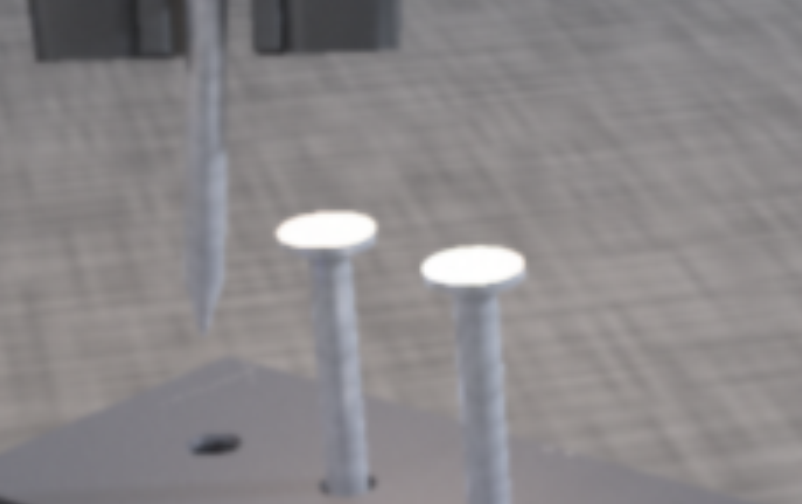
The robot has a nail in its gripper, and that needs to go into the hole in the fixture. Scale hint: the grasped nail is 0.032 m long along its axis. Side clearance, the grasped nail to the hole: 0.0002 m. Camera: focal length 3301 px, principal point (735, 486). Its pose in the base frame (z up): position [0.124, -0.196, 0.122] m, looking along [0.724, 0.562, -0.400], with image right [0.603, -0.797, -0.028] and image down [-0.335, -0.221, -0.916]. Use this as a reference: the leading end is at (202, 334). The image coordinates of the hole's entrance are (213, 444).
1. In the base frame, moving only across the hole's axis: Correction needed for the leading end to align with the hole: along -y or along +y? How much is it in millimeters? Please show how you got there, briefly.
Move right ≈ 0.0 mm, along [0.74, -0.68, 0.00]
Move to the far side ≈ 0.0 mm, along [0.68, 0.74, 0.00]
y: 0.0 × -0.68 + 0.0 × 0.74 = 0.0 mm
So: 0.0 mm

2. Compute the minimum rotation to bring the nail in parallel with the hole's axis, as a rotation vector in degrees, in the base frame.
[-5, -4, 0]

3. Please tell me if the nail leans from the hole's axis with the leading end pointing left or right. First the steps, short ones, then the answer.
Leading end at (202, 334)
20 mm back along its center line: (205, 96)
If it were straight, that would be at (179, 95)
The difference has a component of 26.6 px right
At about 12.95 px/mm, that's 26.6 / 12.95 = 2.1 mm
Its top leans asin(2.1 / 20) = 6° that way, so its leading end points left
So: Left

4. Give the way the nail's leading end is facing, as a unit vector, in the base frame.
[-0.06, 0.08, -0.99]

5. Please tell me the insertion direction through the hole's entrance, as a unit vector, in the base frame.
[0.00, 0.00, -1.00]
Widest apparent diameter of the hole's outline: 45 px
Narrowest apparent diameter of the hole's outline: 17 px
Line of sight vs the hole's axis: 68°
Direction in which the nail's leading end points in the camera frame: [-0.08, 0.91, 0.40]

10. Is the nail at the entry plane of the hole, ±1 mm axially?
No
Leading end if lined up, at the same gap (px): (202, 335)
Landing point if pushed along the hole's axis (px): (213, 444)
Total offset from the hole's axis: 0.0 mm
